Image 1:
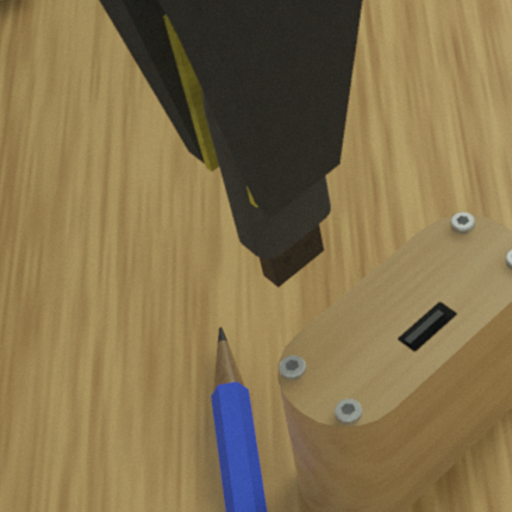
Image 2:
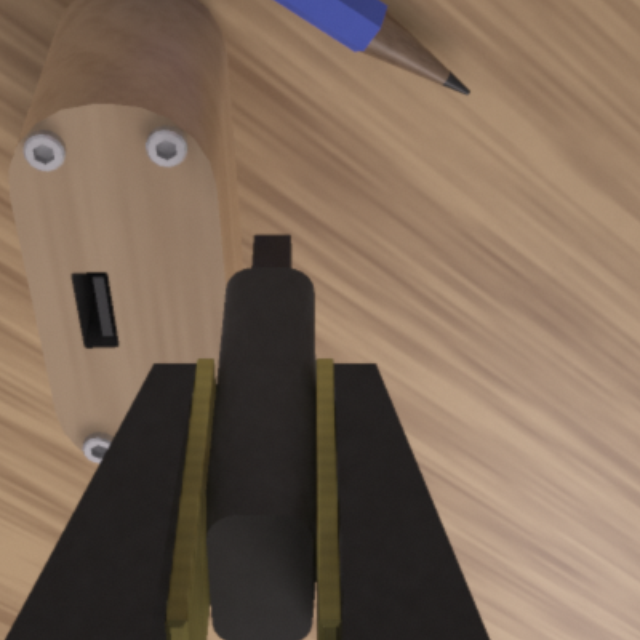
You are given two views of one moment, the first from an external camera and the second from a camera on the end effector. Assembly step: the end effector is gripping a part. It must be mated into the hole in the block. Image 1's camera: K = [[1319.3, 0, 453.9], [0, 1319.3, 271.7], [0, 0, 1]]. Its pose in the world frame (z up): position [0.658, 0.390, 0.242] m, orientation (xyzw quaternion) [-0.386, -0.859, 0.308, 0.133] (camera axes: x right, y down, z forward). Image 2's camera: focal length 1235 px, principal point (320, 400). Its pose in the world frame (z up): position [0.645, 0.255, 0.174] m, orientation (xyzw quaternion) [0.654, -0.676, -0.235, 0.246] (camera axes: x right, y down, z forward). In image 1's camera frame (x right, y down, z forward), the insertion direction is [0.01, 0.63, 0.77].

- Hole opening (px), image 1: (427, 326)
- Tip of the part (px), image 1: (294, 263)
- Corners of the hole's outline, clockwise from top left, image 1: (396, 339), (439, 300), (458, 313), (414, 352)
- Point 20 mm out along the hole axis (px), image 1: (424, 259)
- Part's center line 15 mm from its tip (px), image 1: (283, 213)
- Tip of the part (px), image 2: (273, 276)
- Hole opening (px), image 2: (95, 311)
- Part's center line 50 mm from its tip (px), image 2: (261, 567)
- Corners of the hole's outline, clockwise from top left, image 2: (70, 272), (107, 271), (119, 347), (84, 348)
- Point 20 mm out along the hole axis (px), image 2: (76, 407)
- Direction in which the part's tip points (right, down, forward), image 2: [-0.01, -0.60, 0.80]
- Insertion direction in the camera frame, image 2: [-0.03, -0.64, 0.77]
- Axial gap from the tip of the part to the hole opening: 0.94 cm
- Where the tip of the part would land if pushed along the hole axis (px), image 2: (273, 235)
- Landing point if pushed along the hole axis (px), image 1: (299, 294)
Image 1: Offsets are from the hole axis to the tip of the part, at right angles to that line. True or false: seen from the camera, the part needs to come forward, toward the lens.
True
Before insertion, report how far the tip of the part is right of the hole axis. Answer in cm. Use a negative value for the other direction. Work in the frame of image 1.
-2.40
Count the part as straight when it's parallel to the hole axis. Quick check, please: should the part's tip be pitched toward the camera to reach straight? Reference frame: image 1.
Yes
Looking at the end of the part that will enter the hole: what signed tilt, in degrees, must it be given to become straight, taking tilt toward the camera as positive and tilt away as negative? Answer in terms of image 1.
3°
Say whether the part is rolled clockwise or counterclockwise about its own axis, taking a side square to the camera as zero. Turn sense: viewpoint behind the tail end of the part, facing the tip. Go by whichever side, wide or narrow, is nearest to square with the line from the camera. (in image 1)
Counterclockwise
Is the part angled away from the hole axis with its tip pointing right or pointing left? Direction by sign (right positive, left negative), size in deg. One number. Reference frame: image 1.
+2
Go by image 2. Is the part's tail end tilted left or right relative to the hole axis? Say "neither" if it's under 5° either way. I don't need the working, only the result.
neither
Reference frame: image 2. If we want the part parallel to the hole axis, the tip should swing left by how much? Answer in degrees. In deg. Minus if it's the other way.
+1
